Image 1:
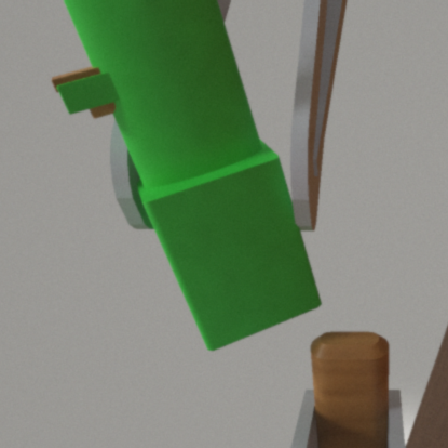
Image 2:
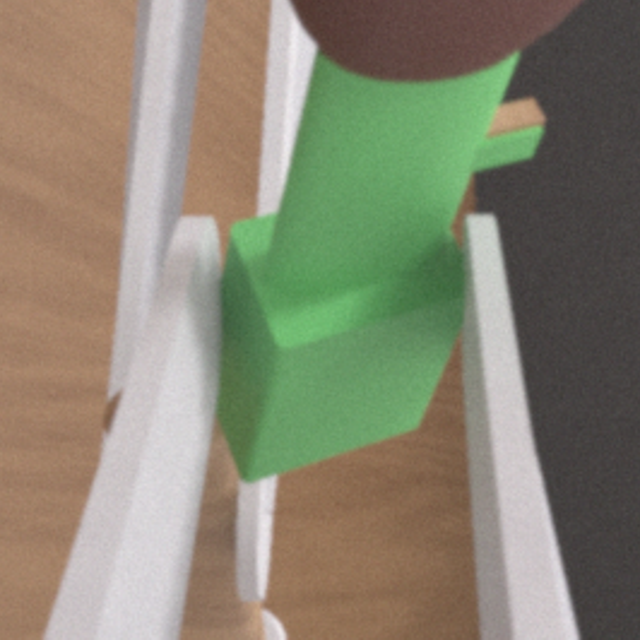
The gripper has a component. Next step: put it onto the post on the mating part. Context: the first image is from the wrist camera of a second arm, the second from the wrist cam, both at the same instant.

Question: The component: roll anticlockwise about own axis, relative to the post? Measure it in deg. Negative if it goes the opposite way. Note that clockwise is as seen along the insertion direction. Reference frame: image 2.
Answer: 25
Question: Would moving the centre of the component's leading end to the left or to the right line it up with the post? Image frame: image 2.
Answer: Left
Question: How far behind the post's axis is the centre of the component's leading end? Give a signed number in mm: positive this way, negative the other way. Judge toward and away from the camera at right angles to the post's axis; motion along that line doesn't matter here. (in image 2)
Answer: -3.9
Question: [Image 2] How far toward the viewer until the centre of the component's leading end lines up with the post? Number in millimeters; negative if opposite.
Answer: -3.9
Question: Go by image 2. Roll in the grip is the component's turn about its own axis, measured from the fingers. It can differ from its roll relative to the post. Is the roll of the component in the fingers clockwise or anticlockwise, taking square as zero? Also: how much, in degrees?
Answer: Anticlockwise, 24°
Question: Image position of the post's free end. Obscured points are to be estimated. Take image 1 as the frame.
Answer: (349, 338)
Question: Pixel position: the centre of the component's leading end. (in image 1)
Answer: (257, 310)
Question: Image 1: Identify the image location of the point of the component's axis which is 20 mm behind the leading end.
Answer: (210, 182)
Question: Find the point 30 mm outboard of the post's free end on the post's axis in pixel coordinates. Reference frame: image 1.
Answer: (342, 135)
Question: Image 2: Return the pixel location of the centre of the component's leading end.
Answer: (310, 399)
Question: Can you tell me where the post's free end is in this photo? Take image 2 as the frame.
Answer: (166, 407)
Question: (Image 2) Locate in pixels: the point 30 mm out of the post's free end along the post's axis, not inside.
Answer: (122, 208)
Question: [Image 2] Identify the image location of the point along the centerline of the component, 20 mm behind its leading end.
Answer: (350, 272)
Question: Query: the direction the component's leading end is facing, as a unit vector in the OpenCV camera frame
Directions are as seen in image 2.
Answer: [-0.19, 0.69, 0.69]
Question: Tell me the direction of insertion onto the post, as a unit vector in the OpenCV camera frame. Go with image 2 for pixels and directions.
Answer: [-0.01, 0.70, 0.71]
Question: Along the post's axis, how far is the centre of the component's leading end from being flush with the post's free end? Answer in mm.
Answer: 4.0 mm
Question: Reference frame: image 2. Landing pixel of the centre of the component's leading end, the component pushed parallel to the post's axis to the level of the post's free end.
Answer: (311, 421)
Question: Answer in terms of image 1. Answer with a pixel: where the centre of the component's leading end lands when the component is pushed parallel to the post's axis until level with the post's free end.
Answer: (260, 333)
